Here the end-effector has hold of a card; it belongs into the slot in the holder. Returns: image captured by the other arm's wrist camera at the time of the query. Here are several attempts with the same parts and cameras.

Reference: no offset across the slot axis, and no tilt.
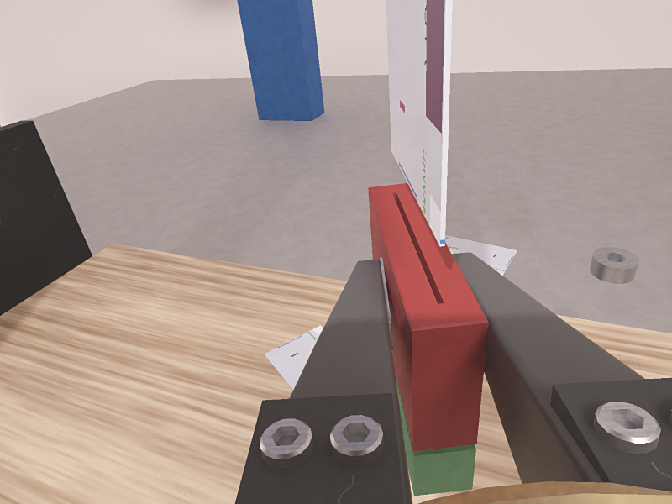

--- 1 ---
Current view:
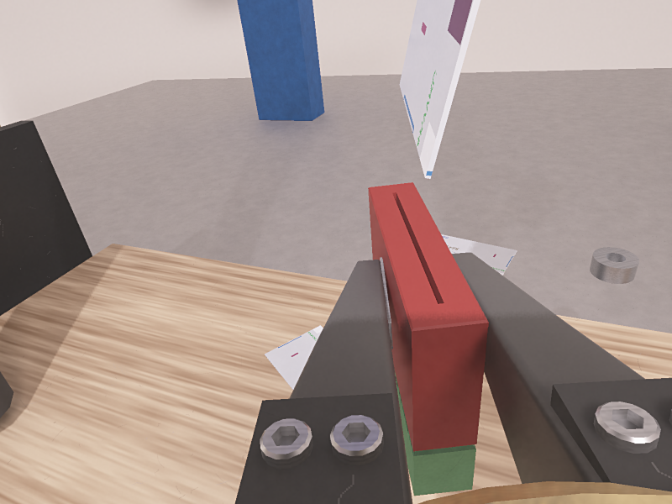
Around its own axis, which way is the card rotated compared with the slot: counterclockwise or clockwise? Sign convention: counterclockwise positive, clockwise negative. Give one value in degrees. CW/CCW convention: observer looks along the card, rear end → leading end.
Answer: -5
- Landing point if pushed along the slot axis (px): x=412, y=236

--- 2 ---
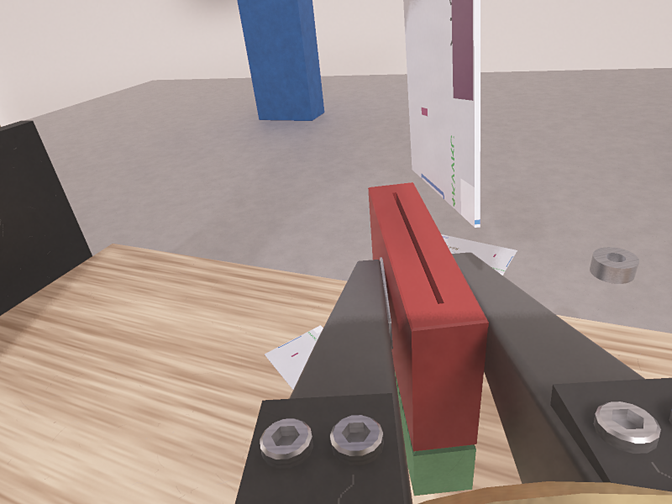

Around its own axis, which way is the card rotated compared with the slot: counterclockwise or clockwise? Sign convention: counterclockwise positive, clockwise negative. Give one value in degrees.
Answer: 0
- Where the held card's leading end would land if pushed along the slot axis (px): x=436, y=241

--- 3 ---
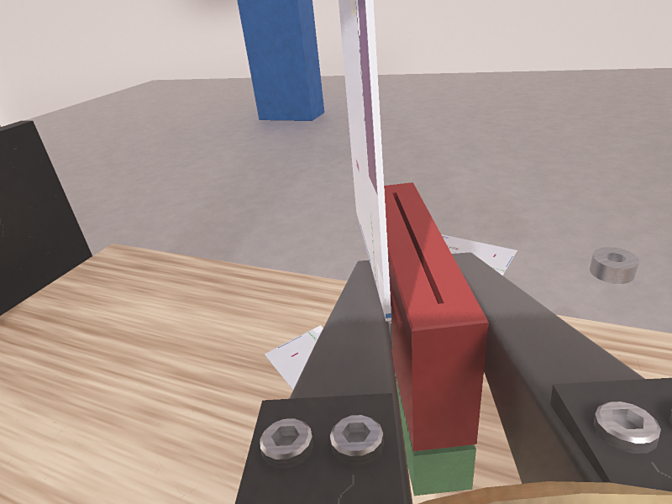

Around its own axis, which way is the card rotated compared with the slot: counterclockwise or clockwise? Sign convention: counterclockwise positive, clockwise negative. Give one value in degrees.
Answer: 0
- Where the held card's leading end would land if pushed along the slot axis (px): x=371, y=274

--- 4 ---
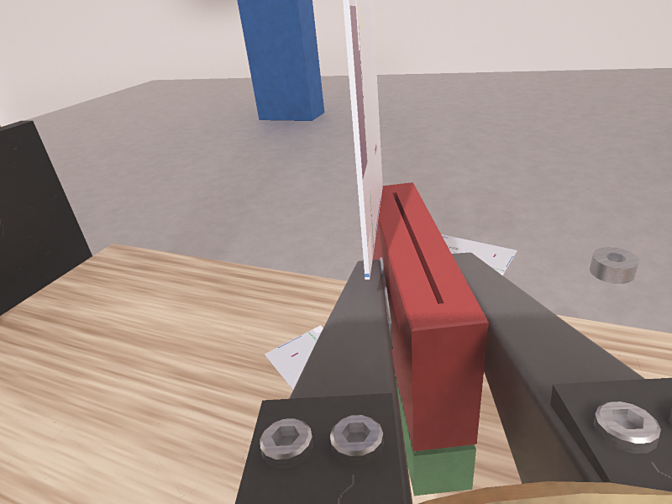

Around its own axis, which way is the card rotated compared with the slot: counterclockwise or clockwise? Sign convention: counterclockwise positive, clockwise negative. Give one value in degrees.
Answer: -11
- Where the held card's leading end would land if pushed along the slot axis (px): x=376, y=232

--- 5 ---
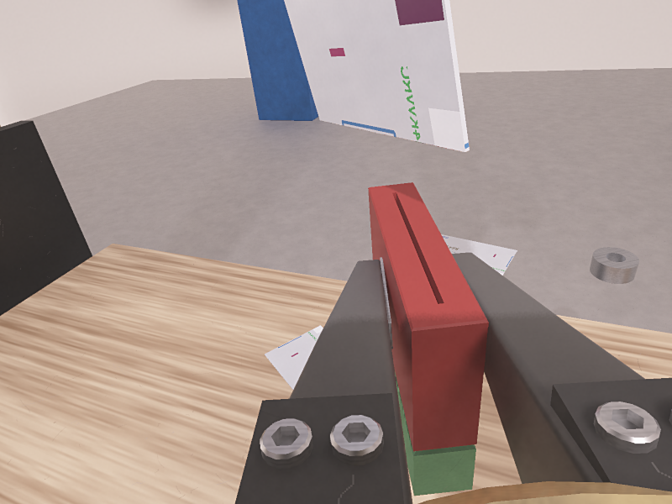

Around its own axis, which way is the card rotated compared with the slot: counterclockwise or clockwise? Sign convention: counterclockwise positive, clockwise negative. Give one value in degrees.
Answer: 26
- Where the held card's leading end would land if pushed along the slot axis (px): x=383, y=240

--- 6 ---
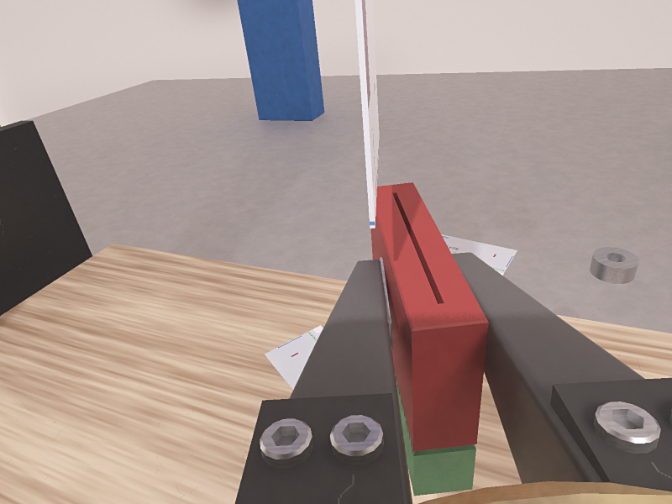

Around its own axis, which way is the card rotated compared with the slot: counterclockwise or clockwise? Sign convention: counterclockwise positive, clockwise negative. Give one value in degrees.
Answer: -9
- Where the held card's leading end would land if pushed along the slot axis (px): x=379, y=238

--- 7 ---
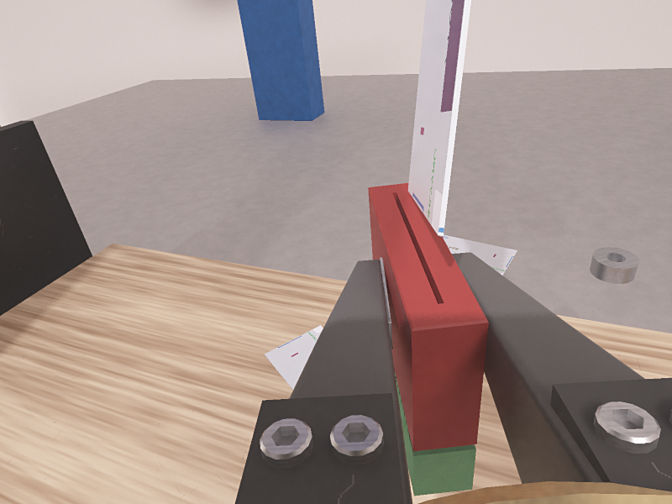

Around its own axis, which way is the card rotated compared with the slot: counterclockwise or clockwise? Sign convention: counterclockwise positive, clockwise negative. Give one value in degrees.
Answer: -6
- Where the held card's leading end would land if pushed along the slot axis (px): x=421, y=243
